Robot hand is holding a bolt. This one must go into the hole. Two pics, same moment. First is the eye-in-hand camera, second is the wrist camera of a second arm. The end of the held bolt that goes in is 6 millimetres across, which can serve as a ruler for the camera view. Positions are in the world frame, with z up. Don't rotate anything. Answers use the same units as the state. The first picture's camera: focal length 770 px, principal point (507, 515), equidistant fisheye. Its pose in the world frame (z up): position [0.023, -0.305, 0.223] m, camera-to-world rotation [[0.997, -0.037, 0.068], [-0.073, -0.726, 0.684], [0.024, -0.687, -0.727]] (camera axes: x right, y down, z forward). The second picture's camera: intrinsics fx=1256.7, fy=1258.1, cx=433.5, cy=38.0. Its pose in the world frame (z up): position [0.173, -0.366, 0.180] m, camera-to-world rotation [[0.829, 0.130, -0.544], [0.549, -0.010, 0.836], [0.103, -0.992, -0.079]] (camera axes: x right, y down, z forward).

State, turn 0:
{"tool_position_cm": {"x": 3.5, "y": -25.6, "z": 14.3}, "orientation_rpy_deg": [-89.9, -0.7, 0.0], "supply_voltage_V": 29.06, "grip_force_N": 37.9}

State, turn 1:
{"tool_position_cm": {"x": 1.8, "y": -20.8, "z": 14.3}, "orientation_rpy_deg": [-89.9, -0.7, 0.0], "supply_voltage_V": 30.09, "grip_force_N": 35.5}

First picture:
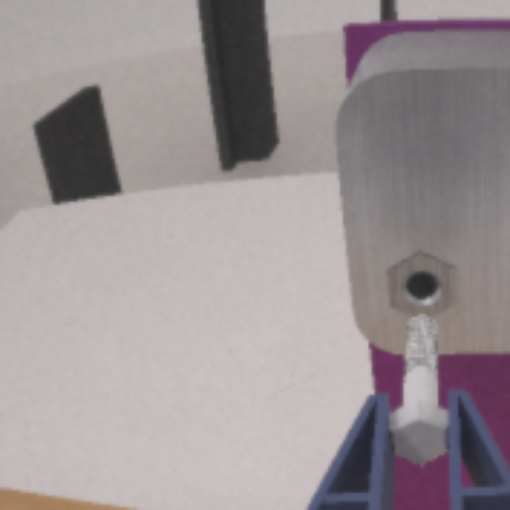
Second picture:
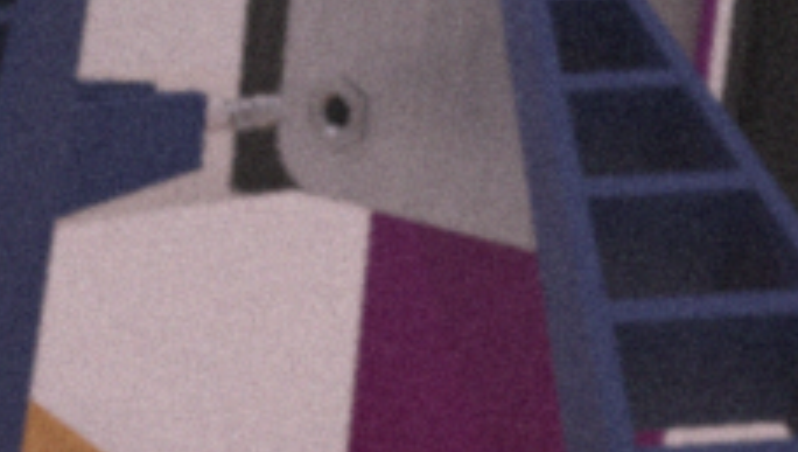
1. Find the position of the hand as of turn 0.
{"x": 3.5, "y": -25.6, "z": 14.3}
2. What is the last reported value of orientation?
[-89.9, -0.7, 0.0]
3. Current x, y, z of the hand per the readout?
{"x": 1.8, "y": -20.8, "z": 14.3}
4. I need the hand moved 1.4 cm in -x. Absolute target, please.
{"x": 0.4, "y": -20.8, "z": 14.3}
